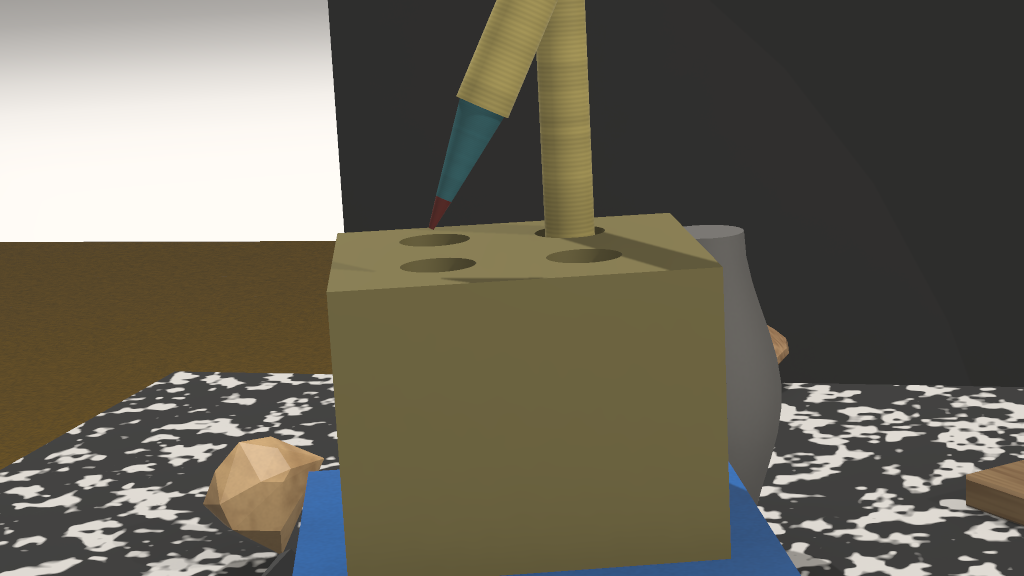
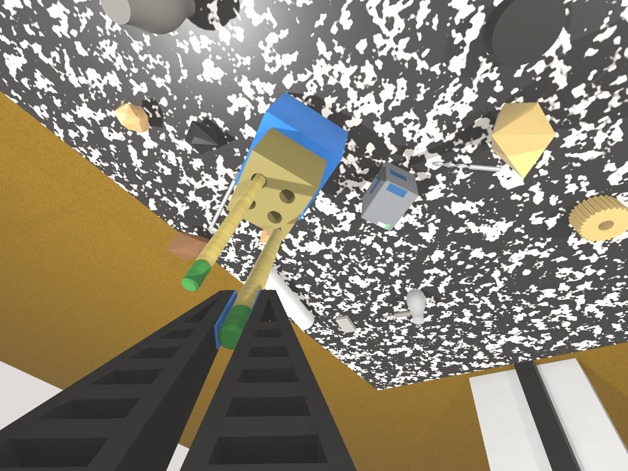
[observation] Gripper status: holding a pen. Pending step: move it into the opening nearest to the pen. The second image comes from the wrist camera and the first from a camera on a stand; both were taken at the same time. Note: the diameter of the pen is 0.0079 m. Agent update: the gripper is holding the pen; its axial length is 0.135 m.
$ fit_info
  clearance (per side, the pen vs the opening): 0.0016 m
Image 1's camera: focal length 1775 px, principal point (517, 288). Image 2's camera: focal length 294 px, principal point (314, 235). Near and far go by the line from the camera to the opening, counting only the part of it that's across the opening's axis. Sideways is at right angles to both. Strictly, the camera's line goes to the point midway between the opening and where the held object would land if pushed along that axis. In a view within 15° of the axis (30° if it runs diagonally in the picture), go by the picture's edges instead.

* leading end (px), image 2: (280, 228)
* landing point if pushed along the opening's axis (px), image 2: (282, 222)
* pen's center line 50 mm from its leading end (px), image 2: (271, 248)
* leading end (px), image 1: (431, 228)
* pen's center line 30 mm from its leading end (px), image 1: (514, 31)
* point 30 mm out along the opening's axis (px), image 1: (425, 58)
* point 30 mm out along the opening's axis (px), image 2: (261, 243)
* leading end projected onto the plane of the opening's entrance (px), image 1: (433, 274)
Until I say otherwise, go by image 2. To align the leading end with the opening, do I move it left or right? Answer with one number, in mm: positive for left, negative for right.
6.9
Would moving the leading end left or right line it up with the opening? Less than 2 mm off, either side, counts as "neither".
left
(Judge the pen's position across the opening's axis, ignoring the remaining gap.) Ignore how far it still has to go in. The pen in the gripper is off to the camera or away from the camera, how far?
Away from the camera, 1.4 mm.
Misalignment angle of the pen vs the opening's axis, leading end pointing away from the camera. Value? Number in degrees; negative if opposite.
26.4
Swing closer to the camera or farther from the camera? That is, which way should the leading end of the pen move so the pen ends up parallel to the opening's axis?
closer
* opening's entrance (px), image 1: (438, 265)
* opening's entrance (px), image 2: (274, 217)
